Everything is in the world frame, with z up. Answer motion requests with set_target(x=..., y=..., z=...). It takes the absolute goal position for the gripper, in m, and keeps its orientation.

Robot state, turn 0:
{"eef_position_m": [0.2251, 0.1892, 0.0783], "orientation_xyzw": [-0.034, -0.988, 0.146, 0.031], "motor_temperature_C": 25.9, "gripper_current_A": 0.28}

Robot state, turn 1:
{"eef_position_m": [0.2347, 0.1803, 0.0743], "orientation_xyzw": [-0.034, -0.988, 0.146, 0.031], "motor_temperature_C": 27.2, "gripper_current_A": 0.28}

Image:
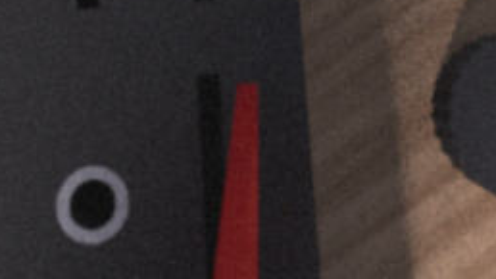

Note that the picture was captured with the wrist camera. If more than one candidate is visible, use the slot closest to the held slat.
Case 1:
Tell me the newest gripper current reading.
0.28 A

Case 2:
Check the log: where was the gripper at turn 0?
[0.2251, 0.1892, 0.0783]
